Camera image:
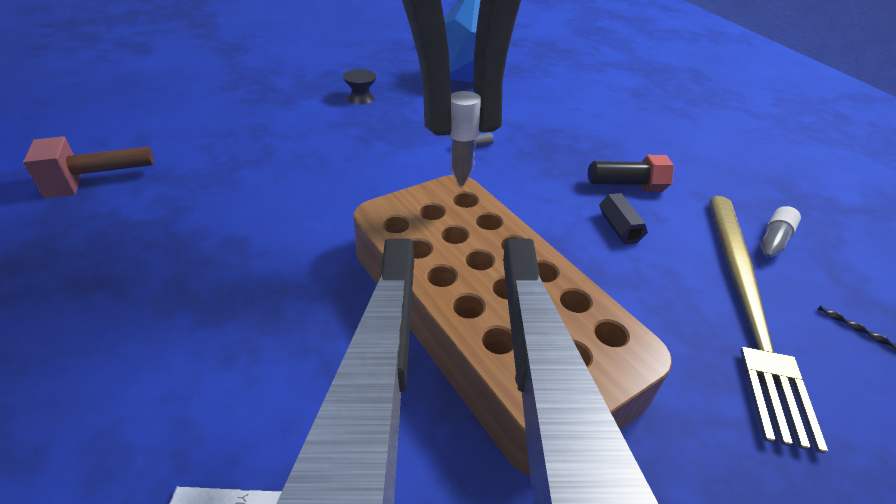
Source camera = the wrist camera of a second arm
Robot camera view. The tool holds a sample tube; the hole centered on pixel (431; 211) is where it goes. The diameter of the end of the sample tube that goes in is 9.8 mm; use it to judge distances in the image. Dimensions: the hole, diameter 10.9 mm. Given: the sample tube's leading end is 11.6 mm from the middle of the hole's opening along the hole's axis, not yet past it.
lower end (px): (461,186)
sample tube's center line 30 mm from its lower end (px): (463,119)
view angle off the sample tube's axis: 56°
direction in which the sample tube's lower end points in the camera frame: [-0.02, 0.76, 0.65]
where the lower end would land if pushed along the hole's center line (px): (459,208)
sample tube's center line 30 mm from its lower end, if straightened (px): (466,120)

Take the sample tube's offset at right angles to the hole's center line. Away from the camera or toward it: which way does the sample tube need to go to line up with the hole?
toward

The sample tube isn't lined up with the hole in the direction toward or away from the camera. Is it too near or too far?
Too far
